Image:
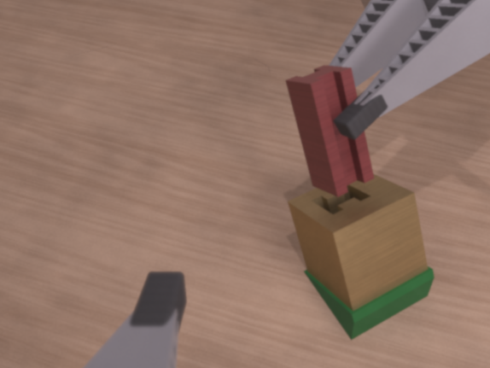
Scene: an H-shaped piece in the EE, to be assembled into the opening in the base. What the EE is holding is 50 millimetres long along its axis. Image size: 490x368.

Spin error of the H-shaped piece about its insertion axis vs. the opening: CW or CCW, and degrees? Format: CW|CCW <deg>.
CCW 4
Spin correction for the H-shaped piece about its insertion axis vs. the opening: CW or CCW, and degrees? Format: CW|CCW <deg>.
CW 4
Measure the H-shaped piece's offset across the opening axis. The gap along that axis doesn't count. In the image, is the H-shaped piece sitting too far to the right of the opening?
Yes
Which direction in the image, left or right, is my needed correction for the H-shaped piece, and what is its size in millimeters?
Left, 2.8 mm
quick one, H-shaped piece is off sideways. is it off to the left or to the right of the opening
to the right
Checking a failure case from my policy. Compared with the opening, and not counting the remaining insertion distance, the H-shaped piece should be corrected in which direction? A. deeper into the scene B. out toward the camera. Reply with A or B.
A
